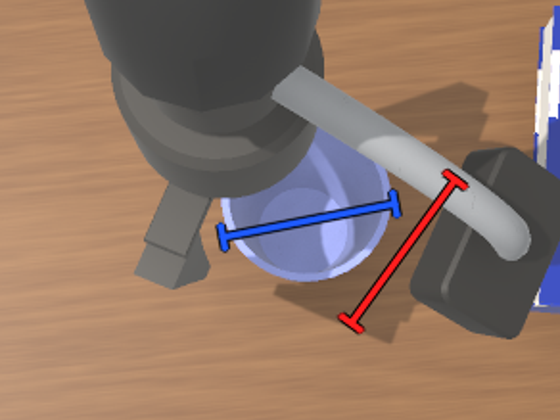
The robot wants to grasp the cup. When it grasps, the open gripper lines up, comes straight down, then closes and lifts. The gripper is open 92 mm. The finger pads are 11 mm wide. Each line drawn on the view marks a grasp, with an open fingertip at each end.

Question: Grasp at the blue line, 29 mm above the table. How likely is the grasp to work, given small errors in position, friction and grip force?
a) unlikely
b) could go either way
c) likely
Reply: c
